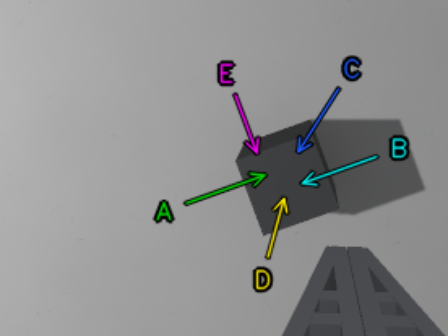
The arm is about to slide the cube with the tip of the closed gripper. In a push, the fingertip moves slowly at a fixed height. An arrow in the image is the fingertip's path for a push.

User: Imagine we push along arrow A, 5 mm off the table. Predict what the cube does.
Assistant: It slides along with almost no turn.

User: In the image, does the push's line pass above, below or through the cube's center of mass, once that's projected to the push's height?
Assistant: Through it

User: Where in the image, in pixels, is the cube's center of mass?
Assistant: [288, 173]

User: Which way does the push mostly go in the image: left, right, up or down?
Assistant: right

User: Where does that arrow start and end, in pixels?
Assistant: From [186, 203] to [264, 175]
